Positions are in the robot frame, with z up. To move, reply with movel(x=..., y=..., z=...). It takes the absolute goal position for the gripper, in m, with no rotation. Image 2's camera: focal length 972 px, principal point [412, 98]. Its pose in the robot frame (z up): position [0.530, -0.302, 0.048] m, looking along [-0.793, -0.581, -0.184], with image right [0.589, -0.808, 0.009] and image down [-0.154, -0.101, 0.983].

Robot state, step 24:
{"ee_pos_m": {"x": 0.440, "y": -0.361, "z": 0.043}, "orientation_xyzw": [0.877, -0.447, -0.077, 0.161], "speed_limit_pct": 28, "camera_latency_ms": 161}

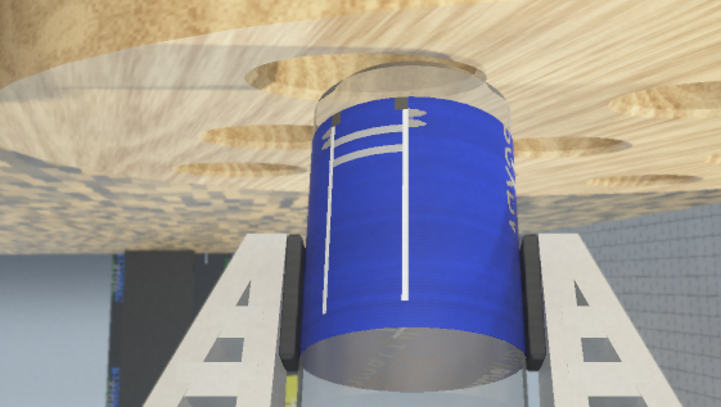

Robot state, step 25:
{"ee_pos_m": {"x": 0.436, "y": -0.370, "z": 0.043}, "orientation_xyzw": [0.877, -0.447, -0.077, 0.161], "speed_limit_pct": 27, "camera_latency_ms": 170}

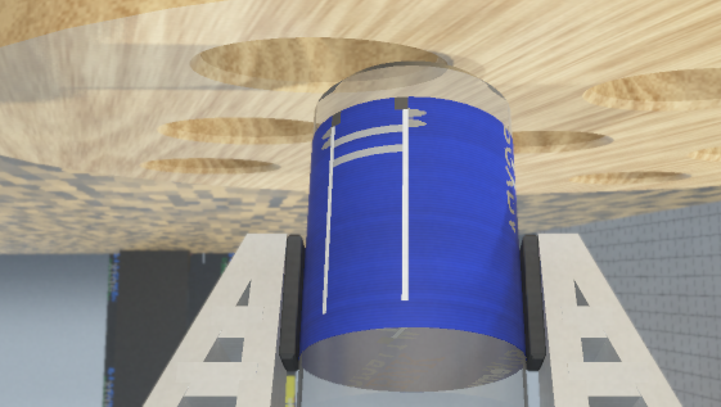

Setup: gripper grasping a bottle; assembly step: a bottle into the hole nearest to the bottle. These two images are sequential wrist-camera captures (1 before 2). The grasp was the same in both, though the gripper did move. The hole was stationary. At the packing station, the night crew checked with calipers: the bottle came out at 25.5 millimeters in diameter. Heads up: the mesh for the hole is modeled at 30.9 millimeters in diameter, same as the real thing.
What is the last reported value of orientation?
[0.877, -0.447, -0.077, 0.161]

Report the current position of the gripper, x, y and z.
{"x": 0.436, "y": -0.370, "z": 0.043}

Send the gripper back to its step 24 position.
movel(x=0.440, y=-0.361, z=0.043)

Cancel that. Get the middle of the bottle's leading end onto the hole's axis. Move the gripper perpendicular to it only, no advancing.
movel(x=0.430, y=-0.360, z=0.043)
